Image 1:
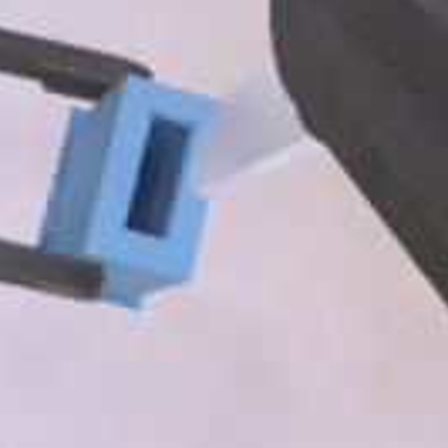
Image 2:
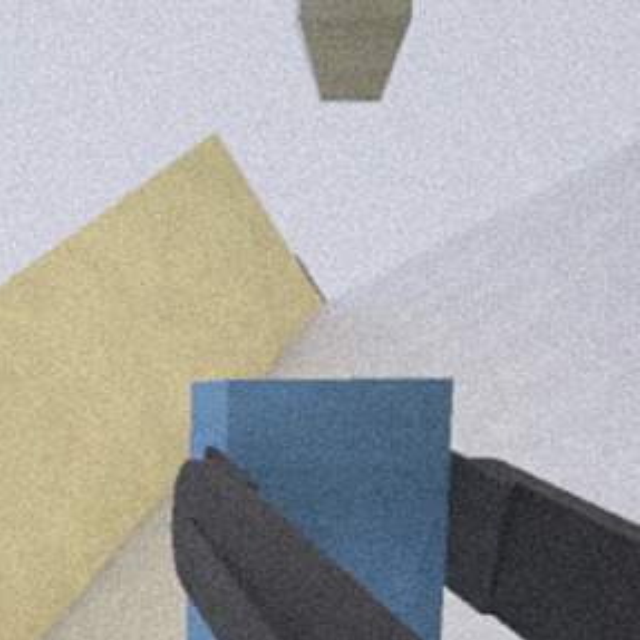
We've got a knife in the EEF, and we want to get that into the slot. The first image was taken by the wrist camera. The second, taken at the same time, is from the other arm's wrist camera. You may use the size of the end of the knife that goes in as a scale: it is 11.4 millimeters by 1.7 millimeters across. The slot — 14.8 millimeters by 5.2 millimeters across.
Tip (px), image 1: (199, 155)
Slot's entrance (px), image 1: (159, 176)
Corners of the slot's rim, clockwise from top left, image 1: (152, 114), (192, 125), (165, 239), (125, 227)
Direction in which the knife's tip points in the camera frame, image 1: [-0.05, 0.21, 0.98]
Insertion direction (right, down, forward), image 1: [-0.05, 0.21, 0.98]
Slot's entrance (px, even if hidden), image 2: (315, 380)
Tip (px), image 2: (349, 102)
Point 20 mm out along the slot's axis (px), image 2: (322, 188)
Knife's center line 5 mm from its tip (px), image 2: (351, 51)
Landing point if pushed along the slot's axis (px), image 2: (340, 379)
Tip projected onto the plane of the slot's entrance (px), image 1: (142, 187)
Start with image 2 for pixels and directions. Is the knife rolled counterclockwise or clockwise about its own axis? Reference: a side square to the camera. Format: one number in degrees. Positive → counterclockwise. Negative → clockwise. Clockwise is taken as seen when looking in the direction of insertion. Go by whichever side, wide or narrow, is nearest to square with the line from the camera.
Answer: 18.5
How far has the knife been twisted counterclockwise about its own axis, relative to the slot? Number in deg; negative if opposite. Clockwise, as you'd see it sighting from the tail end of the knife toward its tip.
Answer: -3.8
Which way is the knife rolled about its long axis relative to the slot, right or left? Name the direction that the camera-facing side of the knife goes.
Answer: Left
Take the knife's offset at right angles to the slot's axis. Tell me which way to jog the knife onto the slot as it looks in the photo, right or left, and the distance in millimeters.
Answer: Left, 2.4 millimeters
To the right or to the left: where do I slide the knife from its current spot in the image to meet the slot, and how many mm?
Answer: To the left, 2.4 mm
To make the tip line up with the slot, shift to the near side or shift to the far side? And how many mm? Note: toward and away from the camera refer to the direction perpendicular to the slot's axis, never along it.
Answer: 0.8 mm to the far side
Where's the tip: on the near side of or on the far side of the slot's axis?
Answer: Near side
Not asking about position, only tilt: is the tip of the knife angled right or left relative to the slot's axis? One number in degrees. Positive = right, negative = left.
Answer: 0.0
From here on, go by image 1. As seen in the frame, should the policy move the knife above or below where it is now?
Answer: Above
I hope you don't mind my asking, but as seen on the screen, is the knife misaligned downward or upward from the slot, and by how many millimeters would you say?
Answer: Downward, 1.5 mm
